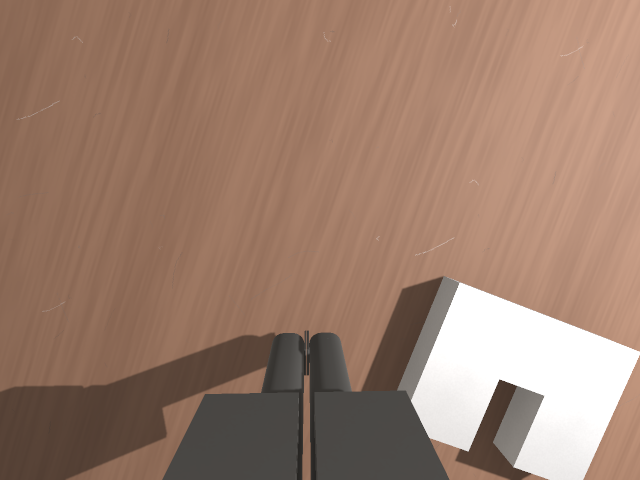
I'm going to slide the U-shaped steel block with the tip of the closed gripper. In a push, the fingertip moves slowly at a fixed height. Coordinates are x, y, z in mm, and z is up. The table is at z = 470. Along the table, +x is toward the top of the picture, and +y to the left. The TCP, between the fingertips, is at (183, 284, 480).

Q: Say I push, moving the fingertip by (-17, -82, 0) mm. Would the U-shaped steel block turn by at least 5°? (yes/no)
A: no
